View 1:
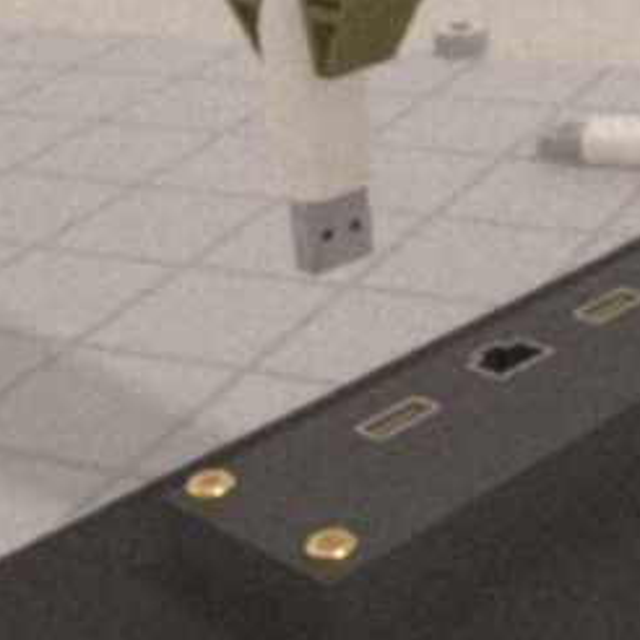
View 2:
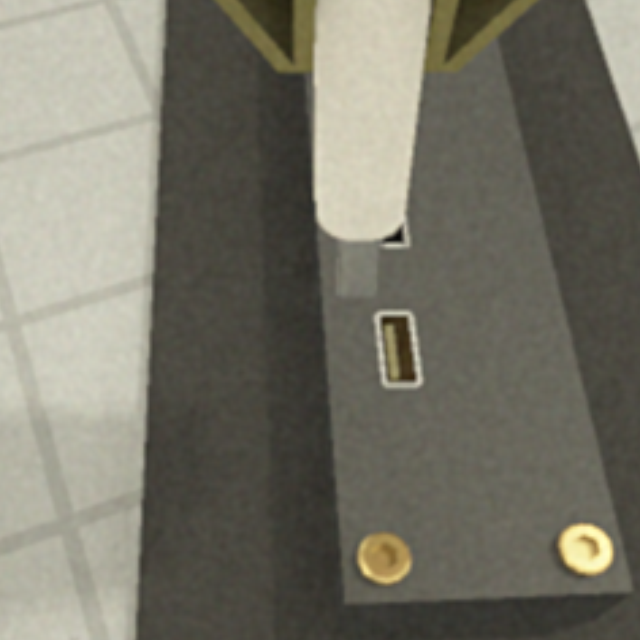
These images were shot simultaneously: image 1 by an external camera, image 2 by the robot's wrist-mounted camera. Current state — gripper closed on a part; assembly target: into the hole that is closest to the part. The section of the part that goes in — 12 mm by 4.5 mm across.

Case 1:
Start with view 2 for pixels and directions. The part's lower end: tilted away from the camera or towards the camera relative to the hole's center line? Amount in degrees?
towards, 1 degree
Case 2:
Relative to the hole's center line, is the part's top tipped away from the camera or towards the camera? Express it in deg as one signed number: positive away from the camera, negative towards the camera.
1
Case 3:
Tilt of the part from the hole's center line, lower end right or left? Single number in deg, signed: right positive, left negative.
2
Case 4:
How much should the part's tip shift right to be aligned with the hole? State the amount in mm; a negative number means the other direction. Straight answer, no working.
8
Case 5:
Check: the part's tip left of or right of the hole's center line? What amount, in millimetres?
left, 8 mm
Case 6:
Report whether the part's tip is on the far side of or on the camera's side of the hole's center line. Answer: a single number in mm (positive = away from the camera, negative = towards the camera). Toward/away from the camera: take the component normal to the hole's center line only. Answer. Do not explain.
-4
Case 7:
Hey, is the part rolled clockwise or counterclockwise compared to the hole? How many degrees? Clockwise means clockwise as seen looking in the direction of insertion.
clockwise, 2 degrees
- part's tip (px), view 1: [335, 262]
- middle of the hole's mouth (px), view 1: [398, 418]
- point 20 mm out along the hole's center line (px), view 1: [386, 301]
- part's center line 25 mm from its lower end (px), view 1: [319, 104]
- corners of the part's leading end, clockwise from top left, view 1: [295, 270], [356, 248], [375, 254], [314, 277]
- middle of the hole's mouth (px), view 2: [398, 348]
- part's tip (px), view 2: [355, 258]
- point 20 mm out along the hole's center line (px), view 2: [415, 268]
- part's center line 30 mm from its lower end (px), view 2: [366, 51]
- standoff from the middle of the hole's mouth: 25 mm
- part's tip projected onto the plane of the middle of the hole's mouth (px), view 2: [343, 362]
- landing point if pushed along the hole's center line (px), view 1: [351, 408]
